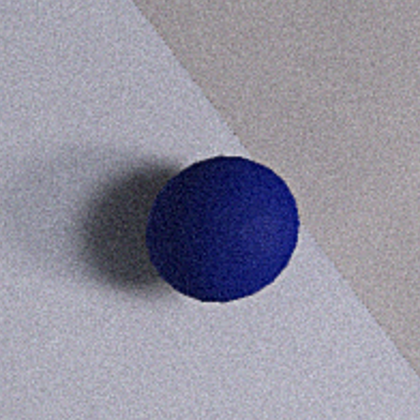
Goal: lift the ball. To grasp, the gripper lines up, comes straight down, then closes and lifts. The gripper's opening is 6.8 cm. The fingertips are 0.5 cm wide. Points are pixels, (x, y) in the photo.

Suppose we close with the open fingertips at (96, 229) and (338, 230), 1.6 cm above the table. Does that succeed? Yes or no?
Yes
